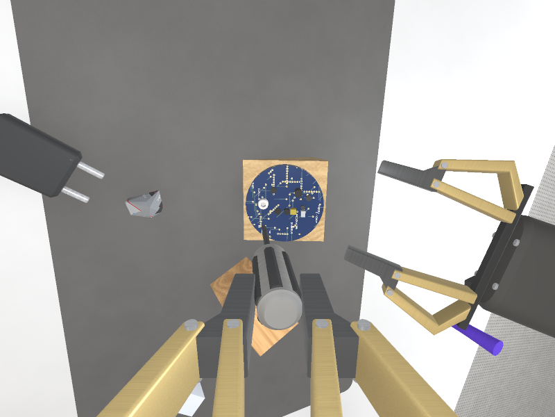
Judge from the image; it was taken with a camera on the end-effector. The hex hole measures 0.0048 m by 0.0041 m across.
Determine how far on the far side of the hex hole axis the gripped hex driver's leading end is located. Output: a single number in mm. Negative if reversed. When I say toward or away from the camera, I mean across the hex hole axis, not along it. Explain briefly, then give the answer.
Tip at (263, 227), hex hole at (263, 204)
Gap along the axis ≈ 20.8 mm
Pushed straight in, it lands at (265, 219)
Its miss has a component of 14.1 px away from the camera
Scale that way ≈ 1.17 px/mm
Offset = 14.1 / 1.17 = 12.1 mm
Answer: 12.1
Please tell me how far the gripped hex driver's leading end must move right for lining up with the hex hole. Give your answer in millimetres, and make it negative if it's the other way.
-3.9
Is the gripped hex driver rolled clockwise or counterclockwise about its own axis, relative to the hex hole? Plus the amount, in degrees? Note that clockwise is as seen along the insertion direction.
Hard to tell from this view: somewhere between 12° clockwise and 36° counterclockwise. I'd look again from closer, or from another side.
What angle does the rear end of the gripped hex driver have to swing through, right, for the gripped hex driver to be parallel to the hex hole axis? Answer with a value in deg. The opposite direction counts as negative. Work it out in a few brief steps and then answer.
Tip at (263, 227)
50 mm back along its center line: (269, 254)
If it were straight, that would be at (259, 253)
The difference has a component of 9.4 px right
At about 1.63 px/mm, that's 9.4 / 1.63 = 5.8 mm
Its rear end leans asin(5.8 / 50) = 7° that way, so its tip points left
Answer: -7
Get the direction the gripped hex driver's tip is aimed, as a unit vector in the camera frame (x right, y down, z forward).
[-0.10, -0.27, 0.96]
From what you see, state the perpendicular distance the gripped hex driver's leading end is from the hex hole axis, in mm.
12.7 mm
